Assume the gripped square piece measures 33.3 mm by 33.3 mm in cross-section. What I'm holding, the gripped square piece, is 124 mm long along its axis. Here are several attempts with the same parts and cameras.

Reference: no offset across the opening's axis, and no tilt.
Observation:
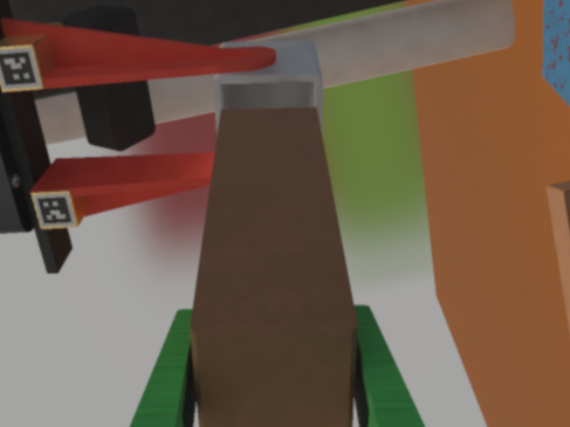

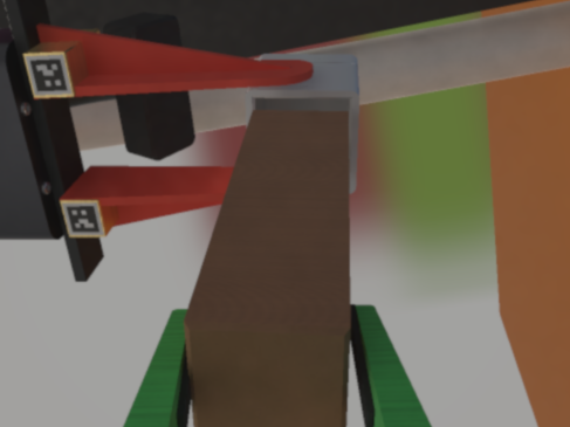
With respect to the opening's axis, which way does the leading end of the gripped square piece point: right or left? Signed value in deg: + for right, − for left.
0
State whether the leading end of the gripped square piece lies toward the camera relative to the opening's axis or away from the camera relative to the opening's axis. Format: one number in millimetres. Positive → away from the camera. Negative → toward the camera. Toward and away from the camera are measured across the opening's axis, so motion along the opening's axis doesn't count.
-0.3

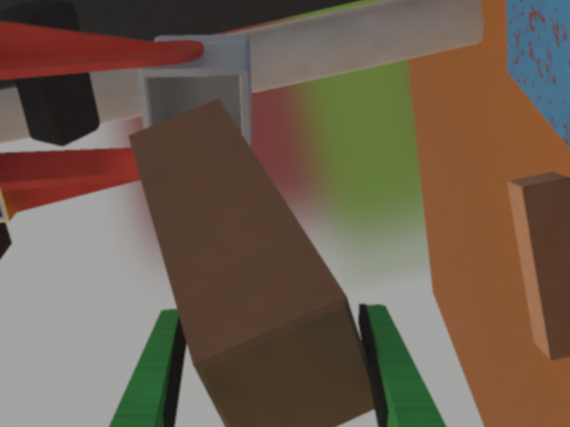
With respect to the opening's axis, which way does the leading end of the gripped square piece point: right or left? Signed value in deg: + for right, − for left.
-15
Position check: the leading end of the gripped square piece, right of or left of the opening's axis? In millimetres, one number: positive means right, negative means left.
0.7
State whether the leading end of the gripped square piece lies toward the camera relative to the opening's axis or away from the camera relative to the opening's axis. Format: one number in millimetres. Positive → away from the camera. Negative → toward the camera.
2.9

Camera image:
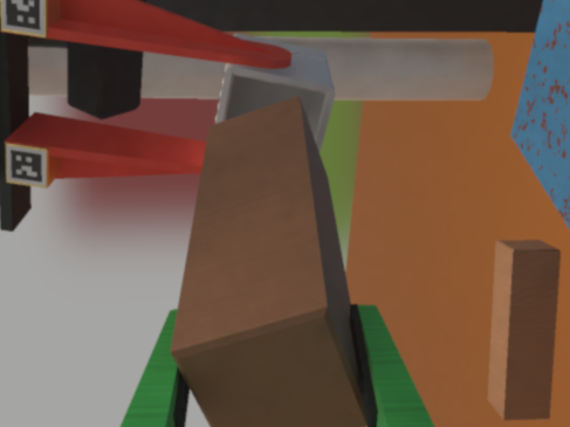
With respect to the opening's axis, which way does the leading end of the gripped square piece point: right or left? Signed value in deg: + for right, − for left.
0
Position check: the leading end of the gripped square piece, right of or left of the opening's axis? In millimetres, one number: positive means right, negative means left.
-0.4
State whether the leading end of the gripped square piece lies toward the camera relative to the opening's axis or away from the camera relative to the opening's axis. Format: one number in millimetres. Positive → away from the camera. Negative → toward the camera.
2.2
